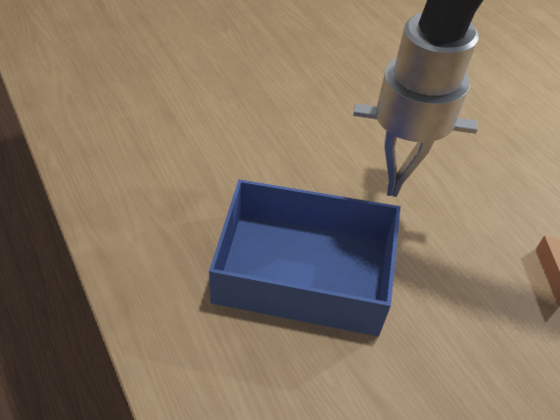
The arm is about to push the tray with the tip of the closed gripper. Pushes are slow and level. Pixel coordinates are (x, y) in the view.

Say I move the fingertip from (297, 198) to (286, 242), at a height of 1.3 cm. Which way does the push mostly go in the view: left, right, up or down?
down

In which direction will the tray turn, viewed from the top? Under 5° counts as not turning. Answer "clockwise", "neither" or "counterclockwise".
counterclockwise
